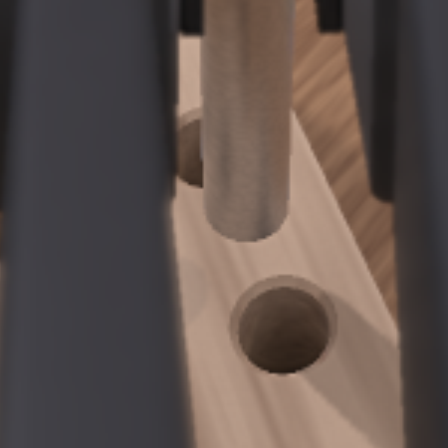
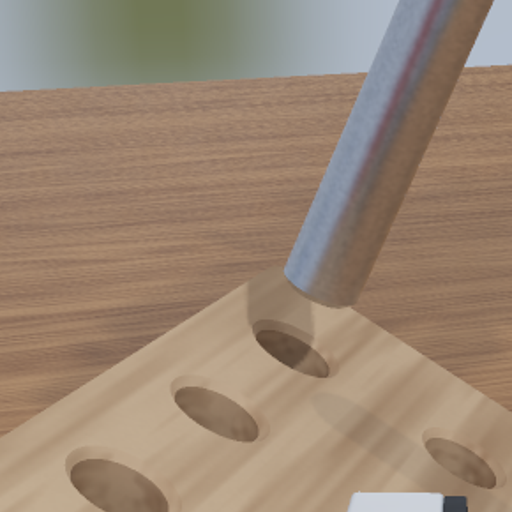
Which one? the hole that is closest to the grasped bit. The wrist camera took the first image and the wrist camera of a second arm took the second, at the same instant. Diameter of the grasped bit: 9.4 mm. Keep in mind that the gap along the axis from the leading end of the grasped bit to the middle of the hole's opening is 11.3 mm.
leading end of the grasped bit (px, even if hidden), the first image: (246, 208)
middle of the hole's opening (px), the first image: (283, 325)
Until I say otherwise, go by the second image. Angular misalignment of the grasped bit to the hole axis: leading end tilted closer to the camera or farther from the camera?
closer
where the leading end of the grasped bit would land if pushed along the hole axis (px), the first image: (254, 264)
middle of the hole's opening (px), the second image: (296, 348)
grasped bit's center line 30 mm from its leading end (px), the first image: (246, 34)
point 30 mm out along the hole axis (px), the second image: (409, 145)
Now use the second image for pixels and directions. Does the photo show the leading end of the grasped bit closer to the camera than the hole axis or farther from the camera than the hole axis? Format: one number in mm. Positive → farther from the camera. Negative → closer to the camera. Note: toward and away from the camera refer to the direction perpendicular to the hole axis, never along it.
-8.2
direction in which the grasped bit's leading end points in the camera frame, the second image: [-0.42, 0.82, 0.40]
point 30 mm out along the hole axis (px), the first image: (261, 168)
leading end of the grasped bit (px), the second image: (317, 292)
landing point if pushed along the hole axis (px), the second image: (275, 367)
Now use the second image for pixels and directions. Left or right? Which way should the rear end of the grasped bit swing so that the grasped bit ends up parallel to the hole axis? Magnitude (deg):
right, 5 deg
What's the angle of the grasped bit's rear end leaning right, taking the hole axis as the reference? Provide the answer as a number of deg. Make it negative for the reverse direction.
-5
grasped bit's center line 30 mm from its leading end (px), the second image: (420, 58)
